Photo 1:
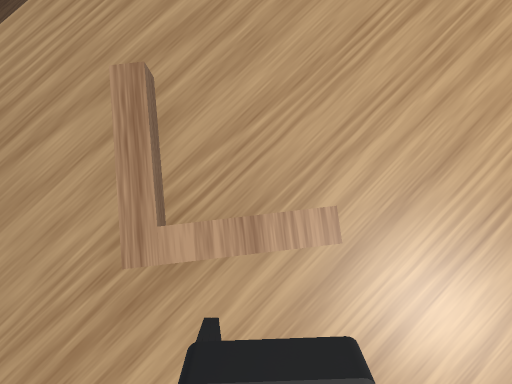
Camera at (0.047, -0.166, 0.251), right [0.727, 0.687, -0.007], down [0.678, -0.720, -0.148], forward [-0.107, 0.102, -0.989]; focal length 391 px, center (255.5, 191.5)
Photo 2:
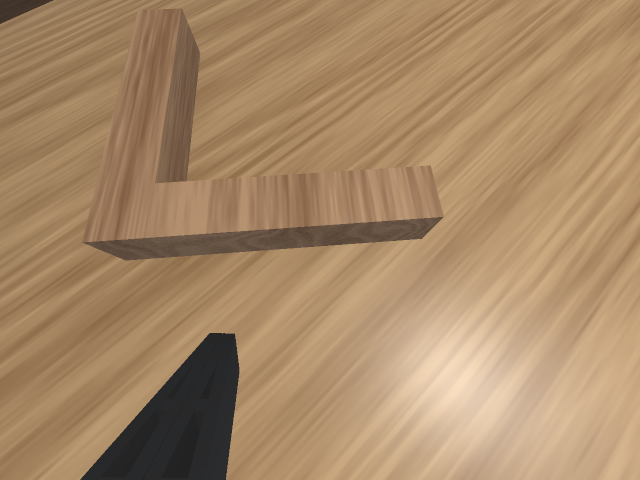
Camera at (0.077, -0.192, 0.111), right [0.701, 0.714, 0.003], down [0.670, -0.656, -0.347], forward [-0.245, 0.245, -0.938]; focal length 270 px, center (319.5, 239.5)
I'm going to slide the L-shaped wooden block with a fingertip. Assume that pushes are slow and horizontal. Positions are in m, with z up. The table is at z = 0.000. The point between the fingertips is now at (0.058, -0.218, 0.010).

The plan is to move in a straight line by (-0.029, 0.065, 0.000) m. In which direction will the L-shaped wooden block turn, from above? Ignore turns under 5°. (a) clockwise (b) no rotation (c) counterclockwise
c

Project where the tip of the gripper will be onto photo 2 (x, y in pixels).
(304, 186)

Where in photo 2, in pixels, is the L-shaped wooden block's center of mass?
(216, 161)

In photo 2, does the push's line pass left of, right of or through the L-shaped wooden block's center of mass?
Right of it
